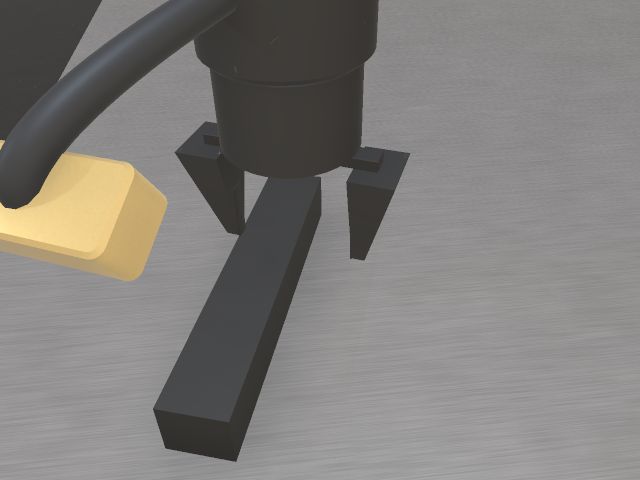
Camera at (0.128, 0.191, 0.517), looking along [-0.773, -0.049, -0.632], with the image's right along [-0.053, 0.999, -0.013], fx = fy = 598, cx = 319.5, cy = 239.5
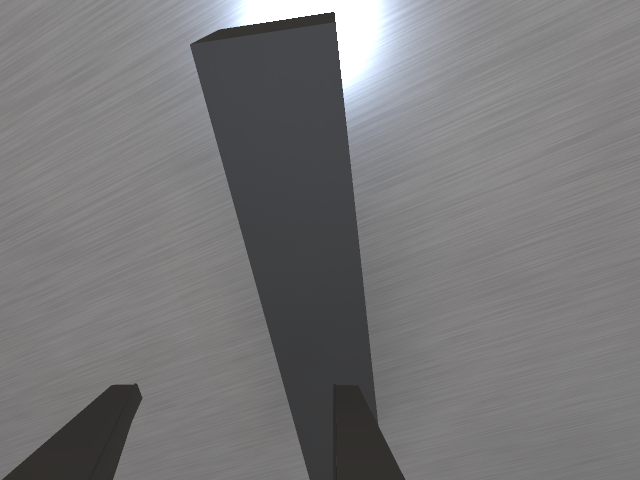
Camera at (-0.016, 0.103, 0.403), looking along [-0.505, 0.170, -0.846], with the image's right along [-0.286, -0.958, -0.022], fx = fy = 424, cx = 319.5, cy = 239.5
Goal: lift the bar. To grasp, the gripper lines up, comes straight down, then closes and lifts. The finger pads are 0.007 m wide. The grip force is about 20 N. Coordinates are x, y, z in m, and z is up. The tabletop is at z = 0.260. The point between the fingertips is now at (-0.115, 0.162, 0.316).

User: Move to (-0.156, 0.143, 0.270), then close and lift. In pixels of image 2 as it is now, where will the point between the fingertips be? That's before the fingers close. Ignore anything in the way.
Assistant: (330, 357)

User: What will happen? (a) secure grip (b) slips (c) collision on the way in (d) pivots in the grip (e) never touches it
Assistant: a
